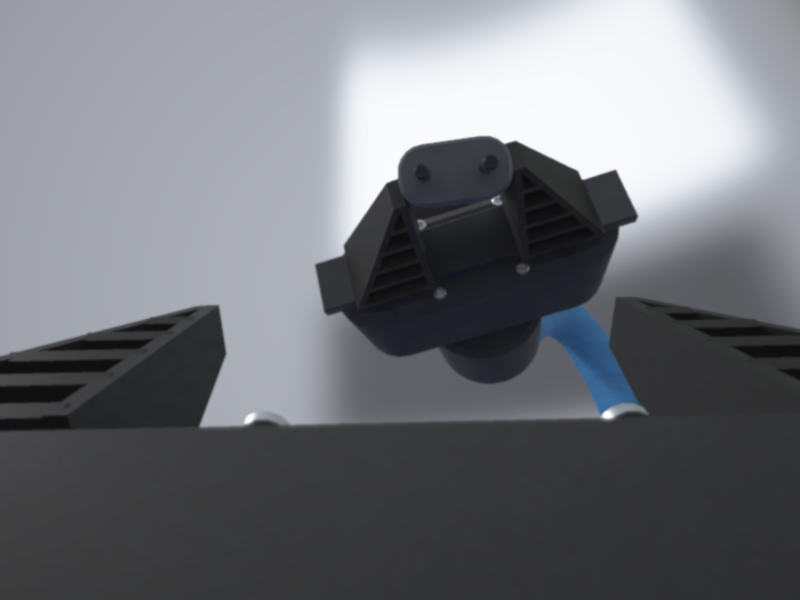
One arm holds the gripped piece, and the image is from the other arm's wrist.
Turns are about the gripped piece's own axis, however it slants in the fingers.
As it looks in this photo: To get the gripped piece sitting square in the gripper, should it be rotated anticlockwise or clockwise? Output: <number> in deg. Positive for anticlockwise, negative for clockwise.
10
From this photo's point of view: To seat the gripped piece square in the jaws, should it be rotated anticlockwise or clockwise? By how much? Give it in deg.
anticlockwise, 10°
